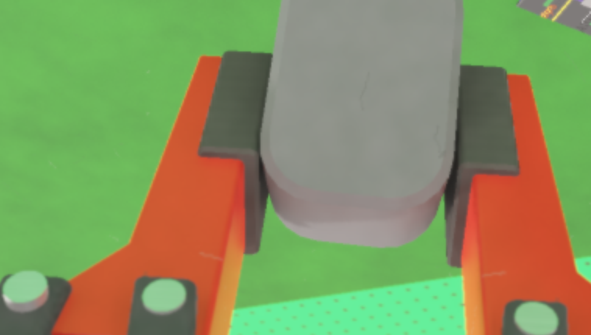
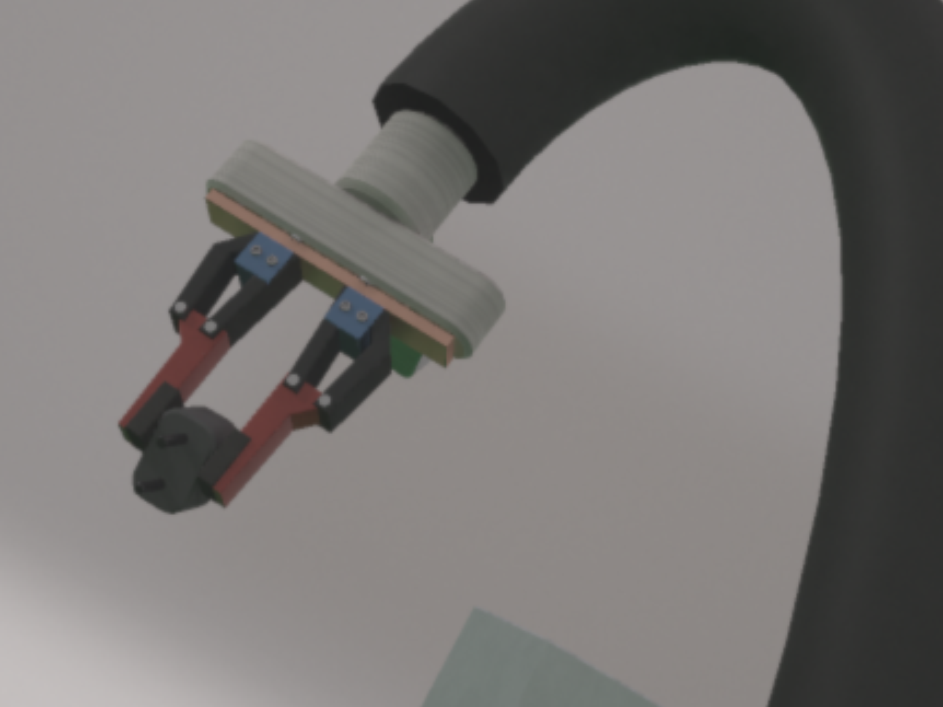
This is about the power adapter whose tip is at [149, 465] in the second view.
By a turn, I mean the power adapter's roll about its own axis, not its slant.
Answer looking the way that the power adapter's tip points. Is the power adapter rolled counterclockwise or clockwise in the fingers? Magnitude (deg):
clockwise, 3°
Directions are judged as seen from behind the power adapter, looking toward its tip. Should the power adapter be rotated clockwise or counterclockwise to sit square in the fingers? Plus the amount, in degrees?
counterclockwise, 3°
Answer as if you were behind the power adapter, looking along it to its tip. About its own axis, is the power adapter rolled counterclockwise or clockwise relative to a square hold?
clockwise
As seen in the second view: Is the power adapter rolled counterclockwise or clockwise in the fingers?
counterclockwise
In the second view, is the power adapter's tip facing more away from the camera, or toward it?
toward
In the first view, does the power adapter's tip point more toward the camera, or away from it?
away
